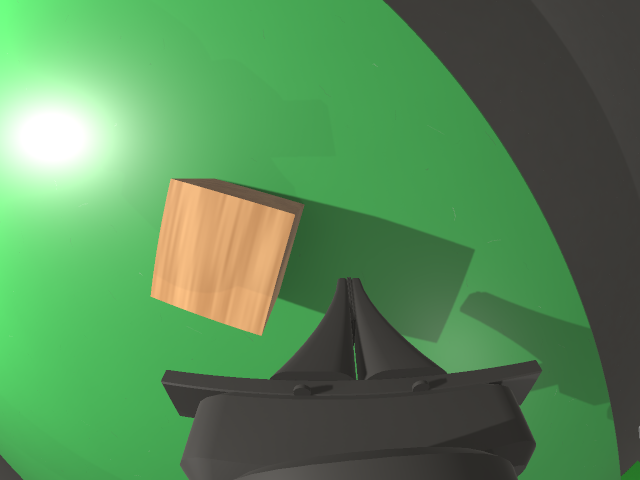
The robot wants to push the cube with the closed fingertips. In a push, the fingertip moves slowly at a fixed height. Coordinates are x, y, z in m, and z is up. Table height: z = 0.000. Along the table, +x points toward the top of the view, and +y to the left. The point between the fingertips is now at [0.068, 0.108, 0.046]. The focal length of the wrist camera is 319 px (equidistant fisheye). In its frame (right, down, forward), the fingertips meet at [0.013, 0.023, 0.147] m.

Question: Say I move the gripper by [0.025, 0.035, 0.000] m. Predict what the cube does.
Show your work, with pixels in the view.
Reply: The push goes from [348, 289] to [270, 237].
In the view, it goes mostly left.
The center of mass is at [232, 246]. Projected to the push's height, it's at [222, 253].
The push's line passes above the center of mass.
Pushing left, above the center of mass, turns it counterclockwise.
Answer: It slides, and turns counterclockwise by about 15° (seen from above).

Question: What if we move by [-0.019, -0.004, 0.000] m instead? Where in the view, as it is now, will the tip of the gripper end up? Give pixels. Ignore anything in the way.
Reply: [354, 327]

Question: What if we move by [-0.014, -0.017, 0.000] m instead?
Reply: [381, 315]
